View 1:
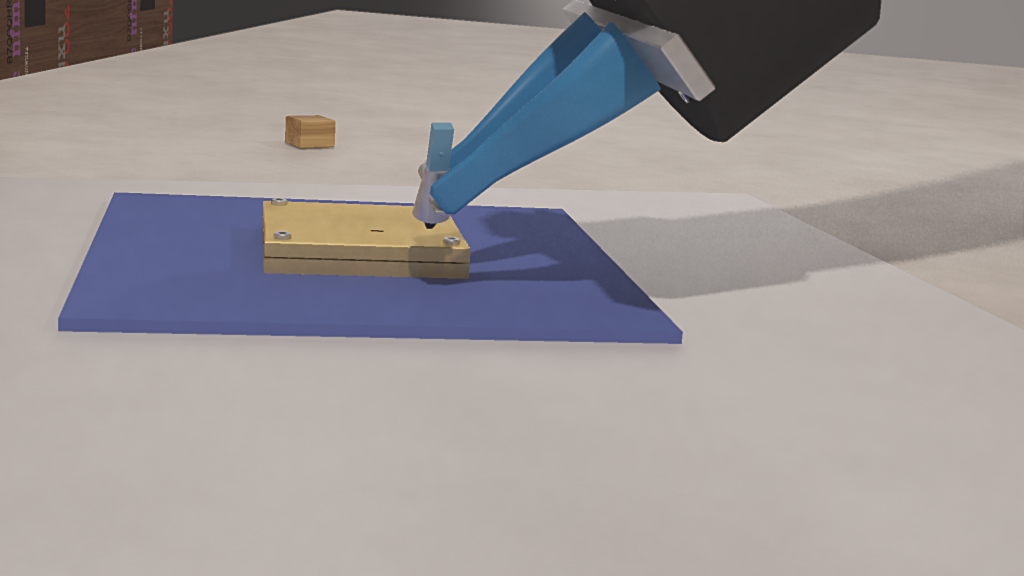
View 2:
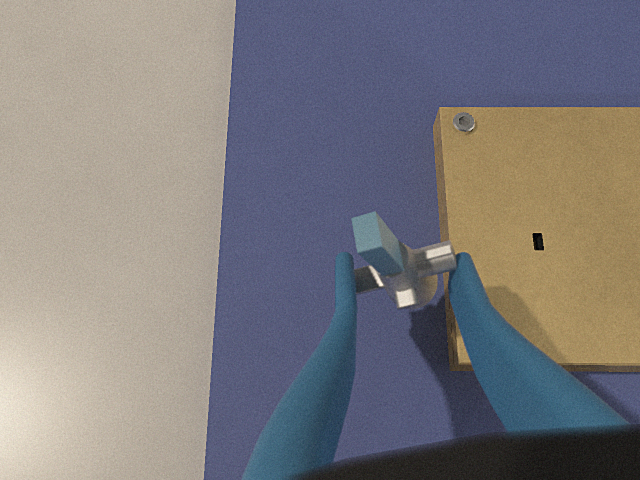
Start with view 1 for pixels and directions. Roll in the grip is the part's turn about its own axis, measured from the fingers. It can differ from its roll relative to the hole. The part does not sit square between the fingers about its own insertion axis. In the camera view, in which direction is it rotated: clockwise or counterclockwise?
Counterclockwise
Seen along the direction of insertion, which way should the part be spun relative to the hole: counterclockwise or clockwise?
It should be spun clockwise.
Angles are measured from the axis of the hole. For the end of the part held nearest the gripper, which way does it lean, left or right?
right
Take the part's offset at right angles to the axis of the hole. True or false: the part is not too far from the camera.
True
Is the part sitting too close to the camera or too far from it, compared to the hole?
Too close
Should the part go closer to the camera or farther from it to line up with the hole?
Farther
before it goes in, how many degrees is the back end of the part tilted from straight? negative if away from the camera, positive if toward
+21°
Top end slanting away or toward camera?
toward
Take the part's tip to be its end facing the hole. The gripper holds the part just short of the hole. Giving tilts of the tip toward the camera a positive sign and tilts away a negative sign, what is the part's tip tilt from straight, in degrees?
-21°
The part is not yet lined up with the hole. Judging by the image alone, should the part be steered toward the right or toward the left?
Toward the left
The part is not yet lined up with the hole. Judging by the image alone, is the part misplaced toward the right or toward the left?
Toward the right
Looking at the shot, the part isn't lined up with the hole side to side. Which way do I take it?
Left
